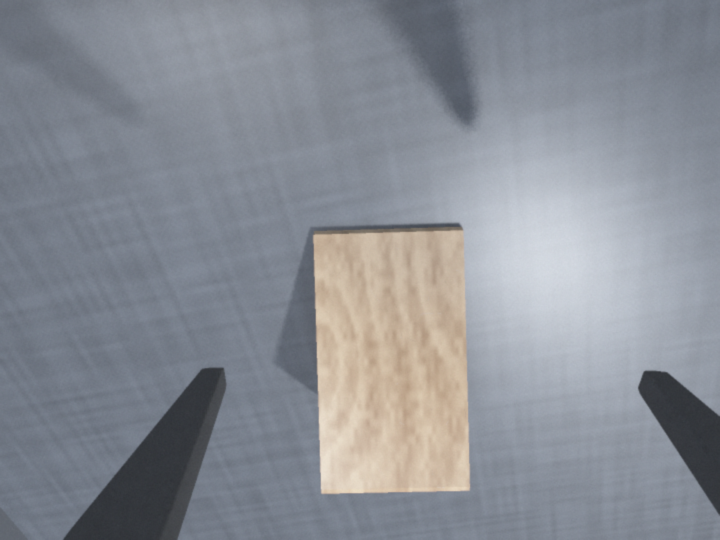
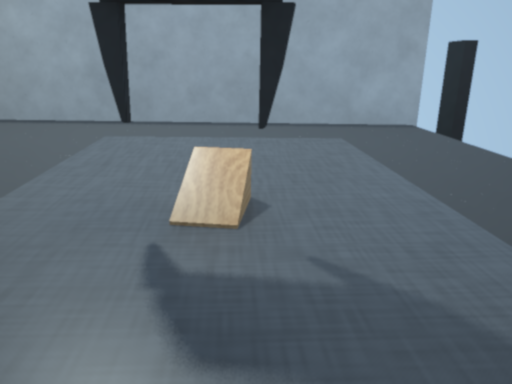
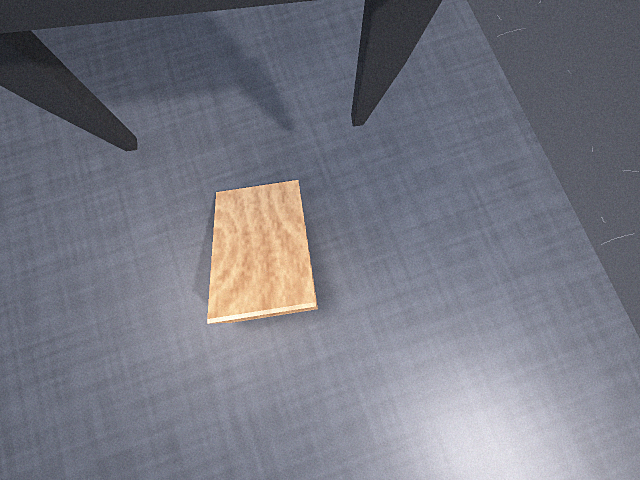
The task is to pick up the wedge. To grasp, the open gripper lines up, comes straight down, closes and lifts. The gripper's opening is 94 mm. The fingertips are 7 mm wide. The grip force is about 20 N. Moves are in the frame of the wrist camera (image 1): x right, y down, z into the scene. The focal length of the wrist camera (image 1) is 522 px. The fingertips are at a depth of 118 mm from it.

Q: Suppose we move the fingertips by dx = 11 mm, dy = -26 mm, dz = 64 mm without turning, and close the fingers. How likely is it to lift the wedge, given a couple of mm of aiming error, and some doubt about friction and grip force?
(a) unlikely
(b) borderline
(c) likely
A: a

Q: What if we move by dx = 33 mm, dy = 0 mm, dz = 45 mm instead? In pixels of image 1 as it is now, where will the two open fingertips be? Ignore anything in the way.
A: (369, 347) and (669, 349)

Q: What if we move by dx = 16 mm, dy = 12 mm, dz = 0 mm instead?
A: (294, 429) and (709, 432)

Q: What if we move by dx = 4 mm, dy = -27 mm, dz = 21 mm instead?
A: (259, 257) and (613, 260)

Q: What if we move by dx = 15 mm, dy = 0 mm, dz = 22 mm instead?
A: (301, 360) and (652, 362)
